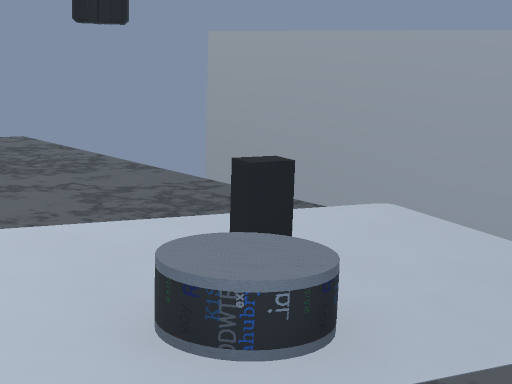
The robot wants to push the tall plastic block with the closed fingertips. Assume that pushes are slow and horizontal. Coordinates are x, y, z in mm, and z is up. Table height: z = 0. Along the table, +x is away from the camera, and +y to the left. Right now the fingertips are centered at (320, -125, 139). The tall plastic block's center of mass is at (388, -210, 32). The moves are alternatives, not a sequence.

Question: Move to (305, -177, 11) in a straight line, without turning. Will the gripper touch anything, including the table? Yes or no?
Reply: Yes

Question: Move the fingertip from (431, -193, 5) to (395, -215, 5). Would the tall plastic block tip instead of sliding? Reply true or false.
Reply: false

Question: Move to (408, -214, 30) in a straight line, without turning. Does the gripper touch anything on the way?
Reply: Yes.

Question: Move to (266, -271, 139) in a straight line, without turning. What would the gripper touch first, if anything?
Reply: Nothing

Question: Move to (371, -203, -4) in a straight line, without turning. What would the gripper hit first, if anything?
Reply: The tall plastic block
